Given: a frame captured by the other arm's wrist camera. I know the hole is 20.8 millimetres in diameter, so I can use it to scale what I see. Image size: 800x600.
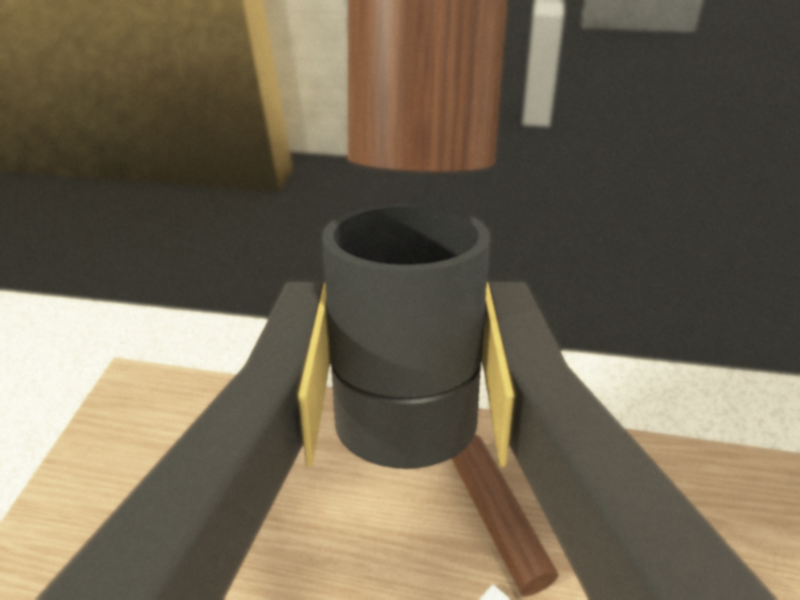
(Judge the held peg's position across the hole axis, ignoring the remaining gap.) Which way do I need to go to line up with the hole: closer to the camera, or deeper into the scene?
Closer to the camera.
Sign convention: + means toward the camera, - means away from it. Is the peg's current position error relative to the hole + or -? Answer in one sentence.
The error is -.
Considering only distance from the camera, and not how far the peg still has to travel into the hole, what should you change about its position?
Move it closer to the camera
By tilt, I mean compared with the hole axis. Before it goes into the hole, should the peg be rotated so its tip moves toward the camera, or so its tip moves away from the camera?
It should be rotated so its tip moves away from the camera.
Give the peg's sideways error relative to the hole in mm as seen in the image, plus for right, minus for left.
+2.0 mm
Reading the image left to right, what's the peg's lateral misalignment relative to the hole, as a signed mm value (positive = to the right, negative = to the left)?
+2.0 mm
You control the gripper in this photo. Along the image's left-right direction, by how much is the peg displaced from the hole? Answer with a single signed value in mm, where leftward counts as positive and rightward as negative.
-2.0 mm
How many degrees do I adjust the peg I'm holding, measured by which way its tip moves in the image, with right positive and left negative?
2°
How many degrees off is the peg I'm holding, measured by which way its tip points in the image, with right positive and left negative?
-2°
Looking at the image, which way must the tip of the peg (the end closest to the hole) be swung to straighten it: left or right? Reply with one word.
right
